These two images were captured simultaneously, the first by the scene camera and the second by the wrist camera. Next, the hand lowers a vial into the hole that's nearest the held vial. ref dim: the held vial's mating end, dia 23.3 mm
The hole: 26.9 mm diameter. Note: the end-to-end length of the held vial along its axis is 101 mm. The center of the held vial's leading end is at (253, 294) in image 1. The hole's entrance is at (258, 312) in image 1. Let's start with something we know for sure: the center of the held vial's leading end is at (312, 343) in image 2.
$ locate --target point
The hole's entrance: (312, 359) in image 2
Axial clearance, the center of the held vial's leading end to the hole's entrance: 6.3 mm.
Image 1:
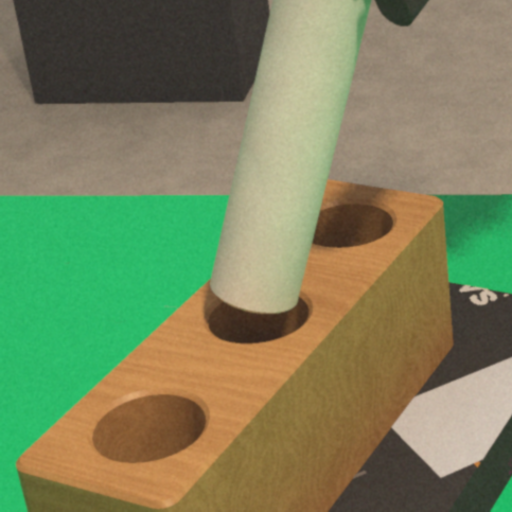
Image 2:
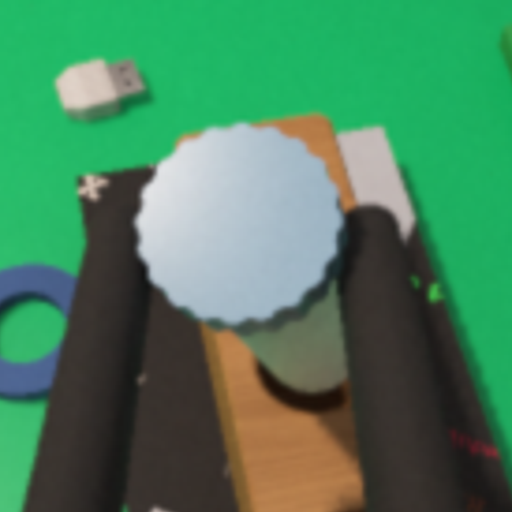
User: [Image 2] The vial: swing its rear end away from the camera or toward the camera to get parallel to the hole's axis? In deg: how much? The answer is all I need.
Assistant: 19 deg away
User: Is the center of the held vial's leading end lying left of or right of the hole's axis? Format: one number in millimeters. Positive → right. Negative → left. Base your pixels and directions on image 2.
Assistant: 0
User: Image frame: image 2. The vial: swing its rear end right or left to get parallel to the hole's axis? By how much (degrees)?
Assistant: 7 deg right
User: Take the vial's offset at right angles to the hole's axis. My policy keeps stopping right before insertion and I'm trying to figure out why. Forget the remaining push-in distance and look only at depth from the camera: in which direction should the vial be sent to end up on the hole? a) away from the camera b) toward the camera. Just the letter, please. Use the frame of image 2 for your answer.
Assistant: b
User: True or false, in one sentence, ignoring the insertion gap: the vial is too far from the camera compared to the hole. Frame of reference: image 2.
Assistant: True, it is too far from the camera.
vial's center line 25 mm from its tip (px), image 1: (273, 208)
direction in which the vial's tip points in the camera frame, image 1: [-0.25, 0.91, 0.33]
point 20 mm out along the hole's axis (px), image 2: (317, 319)
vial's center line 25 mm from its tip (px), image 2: (300, 323)
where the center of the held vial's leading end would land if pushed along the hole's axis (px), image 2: (311, 355)
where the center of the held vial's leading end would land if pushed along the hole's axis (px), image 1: (256, 315)
